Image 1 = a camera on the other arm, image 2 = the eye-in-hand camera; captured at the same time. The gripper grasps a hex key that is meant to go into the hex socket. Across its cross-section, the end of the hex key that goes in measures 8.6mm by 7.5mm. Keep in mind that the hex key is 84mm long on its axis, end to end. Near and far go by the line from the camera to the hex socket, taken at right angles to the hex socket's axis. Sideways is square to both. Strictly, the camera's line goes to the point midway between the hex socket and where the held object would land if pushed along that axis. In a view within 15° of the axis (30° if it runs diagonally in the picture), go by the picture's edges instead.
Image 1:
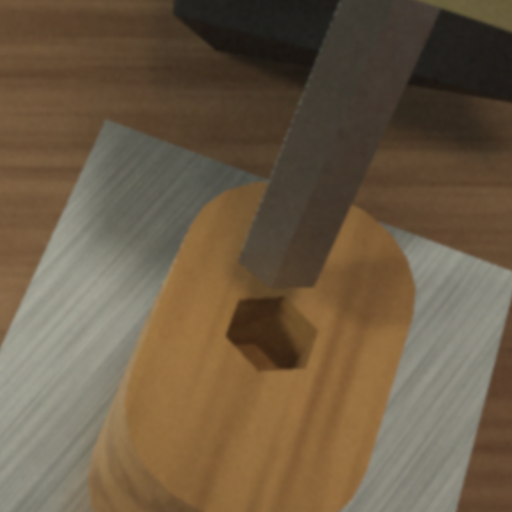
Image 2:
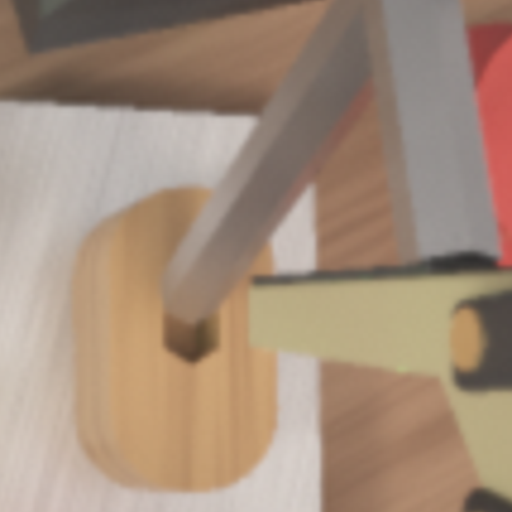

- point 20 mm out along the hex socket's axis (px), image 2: (244, 317)
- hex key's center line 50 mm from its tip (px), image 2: (304, 124)
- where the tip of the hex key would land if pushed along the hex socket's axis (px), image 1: (261, 293)
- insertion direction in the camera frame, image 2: [-0.42, 0.08, 0.91]
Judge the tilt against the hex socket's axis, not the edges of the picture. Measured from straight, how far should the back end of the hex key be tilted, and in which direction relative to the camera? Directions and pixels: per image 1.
15°, toward the camera
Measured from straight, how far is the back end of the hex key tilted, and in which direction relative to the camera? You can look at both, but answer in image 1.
15°, away from the camera
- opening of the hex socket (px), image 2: (191, 329)
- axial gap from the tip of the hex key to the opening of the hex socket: 5.6 mm
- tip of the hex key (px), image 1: (278, 265)
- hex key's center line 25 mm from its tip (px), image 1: (366, 56)
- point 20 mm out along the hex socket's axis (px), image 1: (340, 225)
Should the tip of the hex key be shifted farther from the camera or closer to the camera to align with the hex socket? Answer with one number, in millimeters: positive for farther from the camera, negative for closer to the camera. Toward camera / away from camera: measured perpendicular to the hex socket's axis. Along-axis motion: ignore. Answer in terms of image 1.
-3.6
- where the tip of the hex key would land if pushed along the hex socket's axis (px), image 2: (174, 299)
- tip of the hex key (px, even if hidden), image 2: (188, 295)
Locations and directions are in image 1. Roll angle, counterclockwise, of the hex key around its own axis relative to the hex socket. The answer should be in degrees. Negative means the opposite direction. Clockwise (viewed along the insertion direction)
0
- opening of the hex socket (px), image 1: (271, 333)
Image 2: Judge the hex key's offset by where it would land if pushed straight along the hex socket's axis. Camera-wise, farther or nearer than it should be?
Nearer
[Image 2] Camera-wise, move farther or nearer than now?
Farther
